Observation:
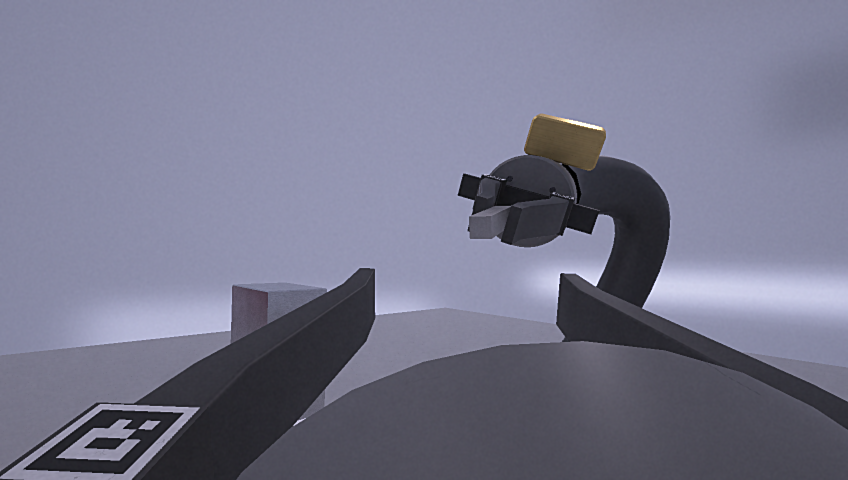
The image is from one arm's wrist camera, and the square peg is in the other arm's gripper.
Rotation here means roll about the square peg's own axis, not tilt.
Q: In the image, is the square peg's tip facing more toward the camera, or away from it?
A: toward
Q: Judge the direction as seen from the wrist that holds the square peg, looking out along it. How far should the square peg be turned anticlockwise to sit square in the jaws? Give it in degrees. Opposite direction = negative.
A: 18
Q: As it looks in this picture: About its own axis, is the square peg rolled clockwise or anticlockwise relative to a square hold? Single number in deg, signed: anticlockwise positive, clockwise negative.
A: 18
